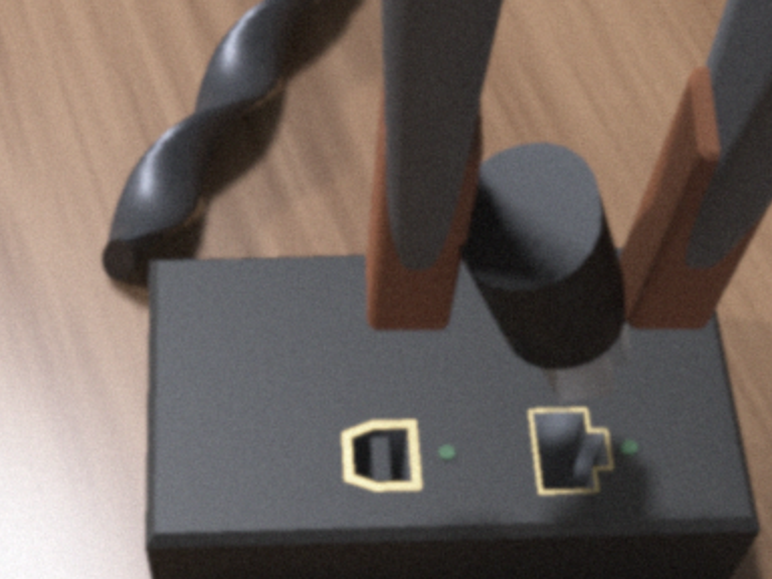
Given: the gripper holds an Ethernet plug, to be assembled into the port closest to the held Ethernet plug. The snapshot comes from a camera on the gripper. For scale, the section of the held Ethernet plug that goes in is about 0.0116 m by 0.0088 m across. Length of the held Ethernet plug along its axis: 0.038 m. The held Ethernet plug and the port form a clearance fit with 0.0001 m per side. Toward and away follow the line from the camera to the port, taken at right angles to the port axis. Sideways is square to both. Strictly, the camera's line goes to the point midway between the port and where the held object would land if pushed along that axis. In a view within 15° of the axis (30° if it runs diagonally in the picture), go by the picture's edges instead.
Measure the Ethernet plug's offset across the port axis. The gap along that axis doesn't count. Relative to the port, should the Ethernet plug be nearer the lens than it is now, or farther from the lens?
Nearer

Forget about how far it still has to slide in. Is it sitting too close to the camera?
No

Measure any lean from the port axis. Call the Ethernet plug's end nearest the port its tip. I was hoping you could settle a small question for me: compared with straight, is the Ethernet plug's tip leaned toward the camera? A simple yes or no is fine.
No

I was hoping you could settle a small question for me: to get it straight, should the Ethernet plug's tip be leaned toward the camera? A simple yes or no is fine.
Yes

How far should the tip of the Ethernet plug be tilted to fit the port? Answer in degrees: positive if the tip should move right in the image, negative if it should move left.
-13°

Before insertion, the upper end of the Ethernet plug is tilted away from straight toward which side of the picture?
Left

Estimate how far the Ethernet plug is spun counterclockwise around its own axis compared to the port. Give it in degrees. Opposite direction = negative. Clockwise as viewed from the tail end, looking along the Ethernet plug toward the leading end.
-2

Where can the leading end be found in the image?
(582, 353)

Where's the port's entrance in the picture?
(563, 450)

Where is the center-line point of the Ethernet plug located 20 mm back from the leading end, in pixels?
(557, 289)

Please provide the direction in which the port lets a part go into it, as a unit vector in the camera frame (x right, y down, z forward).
[0.02, 0.43, 0.90]

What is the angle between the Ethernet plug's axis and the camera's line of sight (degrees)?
21

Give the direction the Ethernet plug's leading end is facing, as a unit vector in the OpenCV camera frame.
[0.35, 0.17, 0.92]

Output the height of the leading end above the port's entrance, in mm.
15.7

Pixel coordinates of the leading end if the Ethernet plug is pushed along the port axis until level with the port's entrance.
(559, 425)

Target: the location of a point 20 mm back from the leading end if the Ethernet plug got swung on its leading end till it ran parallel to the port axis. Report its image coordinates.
(618, 242)
